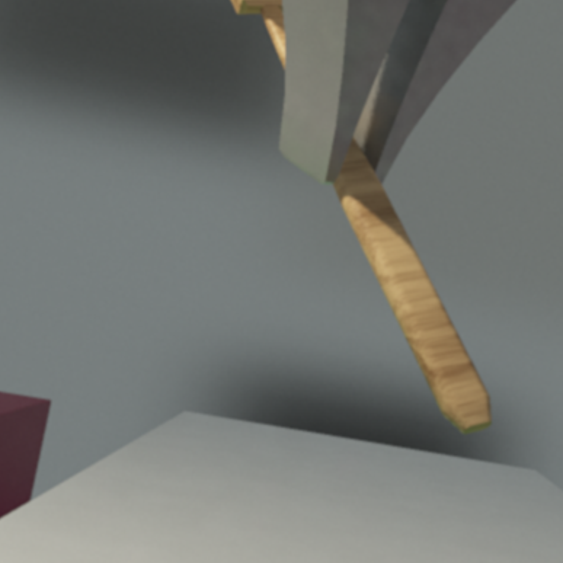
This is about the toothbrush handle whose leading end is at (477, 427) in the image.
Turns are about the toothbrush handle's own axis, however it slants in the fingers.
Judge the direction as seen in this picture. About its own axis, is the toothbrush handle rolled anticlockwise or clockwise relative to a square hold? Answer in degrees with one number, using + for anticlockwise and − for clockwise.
15

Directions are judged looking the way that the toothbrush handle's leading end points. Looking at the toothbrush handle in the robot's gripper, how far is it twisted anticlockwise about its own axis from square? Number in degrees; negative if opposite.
-15
